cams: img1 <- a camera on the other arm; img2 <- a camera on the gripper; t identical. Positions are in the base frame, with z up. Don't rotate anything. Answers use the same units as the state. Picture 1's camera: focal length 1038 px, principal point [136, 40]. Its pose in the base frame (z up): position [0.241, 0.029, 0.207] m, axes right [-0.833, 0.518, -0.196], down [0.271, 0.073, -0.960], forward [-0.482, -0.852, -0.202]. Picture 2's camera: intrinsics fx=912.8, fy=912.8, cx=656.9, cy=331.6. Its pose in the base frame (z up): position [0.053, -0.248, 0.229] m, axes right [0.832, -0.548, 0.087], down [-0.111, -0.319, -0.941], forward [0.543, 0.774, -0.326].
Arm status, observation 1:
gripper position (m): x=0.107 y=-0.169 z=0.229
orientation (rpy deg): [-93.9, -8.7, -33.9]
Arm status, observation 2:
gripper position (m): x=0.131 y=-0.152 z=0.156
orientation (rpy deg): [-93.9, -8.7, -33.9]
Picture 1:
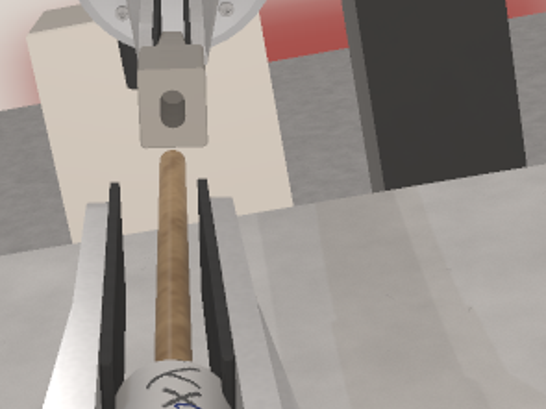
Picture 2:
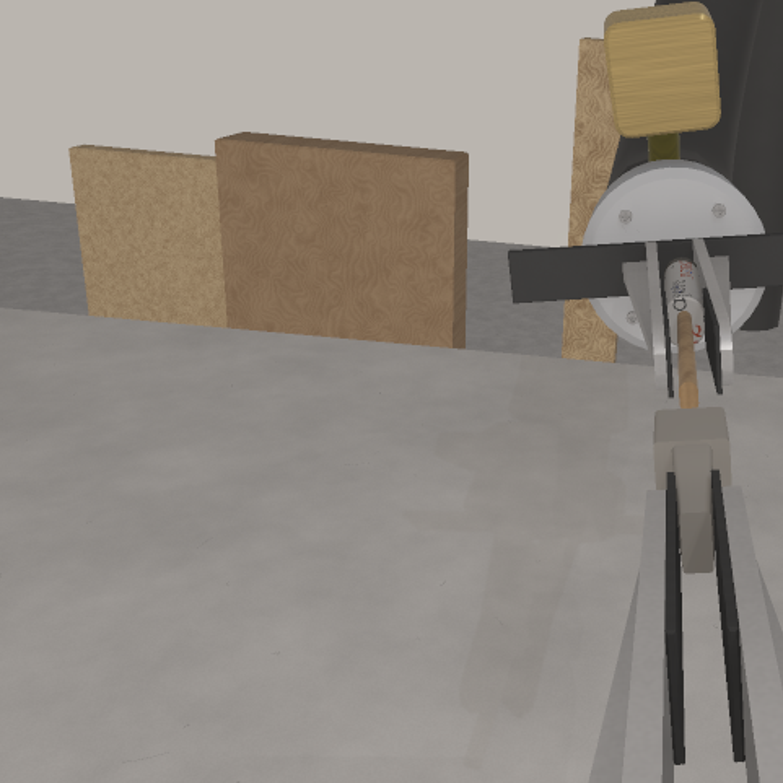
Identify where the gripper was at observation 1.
x=0.107 y=-0.169 z=0.229
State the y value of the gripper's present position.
-0.152 m
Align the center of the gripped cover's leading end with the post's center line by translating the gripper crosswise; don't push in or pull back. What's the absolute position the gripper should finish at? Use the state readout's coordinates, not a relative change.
x=0.131 y=-0.152 z=0.156
